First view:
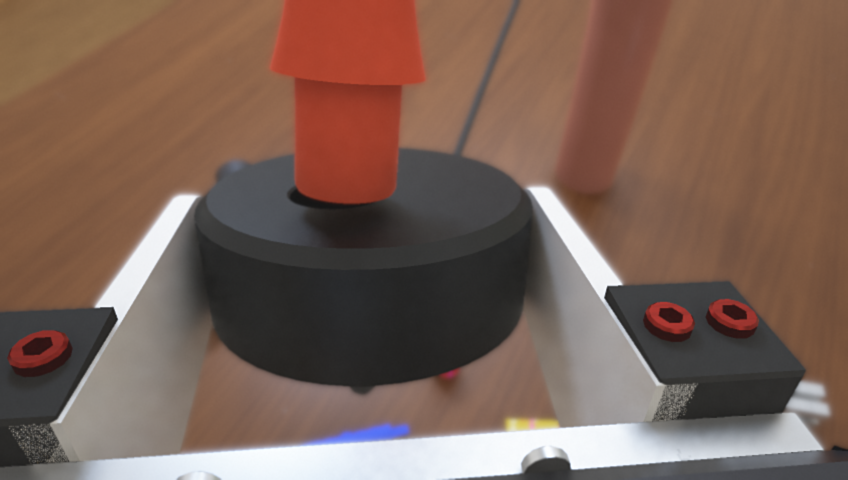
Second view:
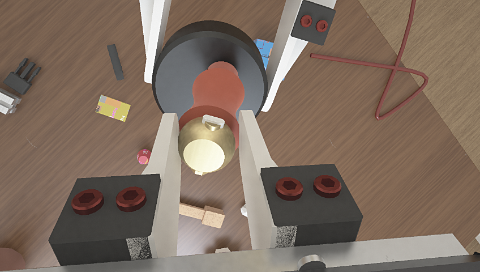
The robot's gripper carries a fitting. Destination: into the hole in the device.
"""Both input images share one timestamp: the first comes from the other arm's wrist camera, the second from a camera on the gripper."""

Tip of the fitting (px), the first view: x=346, y=187
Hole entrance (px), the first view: x=337, y=191
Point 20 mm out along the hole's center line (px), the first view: x=330, y=75
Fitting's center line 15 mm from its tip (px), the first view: x=348, y=94
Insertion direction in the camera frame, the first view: [-0.01, 0.91, 0.41]
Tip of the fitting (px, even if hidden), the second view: x=222, y=76
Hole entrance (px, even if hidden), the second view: x=222, y=88
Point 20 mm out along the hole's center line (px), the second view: x=221, y=106
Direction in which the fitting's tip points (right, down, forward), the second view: [0.03, -0.56, 0.83]
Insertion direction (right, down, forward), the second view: [-0.04, -0.56, 0.83]
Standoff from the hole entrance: 3.2 mm
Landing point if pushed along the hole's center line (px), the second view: x=222, y=74
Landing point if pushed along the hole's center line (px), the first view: x=347, y=206
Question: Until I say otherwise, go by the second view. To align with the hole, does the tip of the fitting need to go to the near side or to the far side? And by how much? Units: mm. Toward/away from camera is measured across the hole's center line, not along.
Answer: Far side, 7.6 mm
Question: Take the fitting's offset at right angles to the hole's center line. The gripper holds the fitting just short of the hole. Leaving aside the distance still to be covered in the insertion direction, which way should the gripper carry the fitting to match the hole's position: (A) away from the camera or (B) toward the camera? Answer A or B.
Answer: A
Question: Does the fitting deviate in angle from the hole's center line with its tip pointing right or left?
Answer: Right
